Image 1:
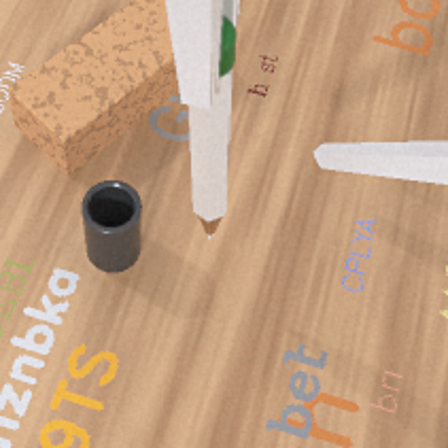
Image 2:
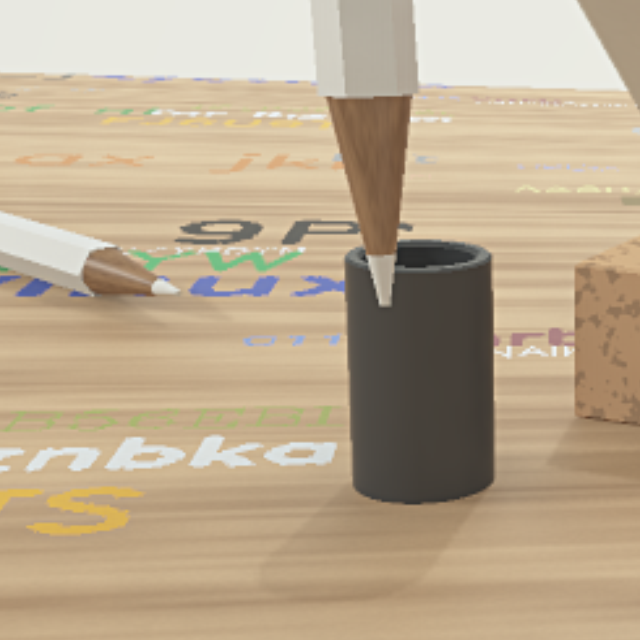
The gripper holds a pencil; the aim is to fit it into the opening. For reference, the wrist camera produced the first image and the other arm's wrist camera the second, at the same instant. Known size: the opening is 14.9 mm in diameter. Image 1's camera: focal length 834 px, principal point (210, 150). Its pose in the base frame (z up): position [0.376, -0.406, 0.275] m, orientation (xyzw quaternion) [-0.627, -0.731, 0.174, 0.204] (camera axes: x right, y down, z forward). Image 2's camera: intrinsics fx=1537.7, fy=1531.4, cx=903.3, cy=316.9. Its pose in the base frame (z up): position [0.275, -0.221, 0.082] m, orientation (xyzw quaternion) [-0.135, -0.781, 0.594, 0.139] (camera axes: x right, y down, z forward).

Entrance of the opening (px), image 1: (111, 205)
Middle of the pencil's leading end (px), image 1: (210, 238)
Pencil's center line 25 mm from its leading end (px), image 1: (210, 203)
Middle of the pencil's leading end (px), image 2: (385, 305)
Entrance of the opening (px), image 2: (419, 253)
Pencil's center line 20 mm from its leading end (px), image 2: (372, 132)
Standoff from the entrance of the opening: 1.6 mm
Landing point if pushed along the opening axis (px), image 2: (385, 318)
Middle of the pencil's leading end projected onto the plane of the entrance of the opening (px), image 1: (209, 240)
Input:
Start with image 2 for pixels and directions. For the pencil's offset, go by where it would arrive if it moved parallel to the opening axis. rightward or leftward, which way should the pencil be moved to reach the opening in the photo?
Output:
rightward
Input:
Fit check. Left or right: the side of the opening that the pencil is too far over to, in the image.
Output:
Left
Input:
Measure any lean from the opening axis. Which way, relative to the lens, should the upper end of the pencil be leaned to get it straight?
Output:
Toward the lens
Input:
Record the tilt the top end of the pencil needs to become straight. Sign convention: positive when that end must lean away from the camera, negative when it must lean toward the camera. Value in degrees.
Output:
-4°
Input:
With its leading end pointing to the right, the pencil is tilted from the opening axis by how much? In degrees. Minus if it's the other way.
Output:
2
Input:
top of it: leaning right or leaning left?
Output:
left
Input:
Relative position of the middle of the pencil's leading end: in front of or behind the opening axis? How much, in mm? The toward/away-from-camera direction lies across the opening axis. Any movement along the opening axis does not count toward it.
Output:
In front, 33.4 mm
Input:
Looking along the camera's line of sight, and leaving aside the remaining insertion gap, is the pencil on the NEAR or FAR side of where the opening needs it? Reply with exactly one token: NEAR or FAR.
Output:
NEAR
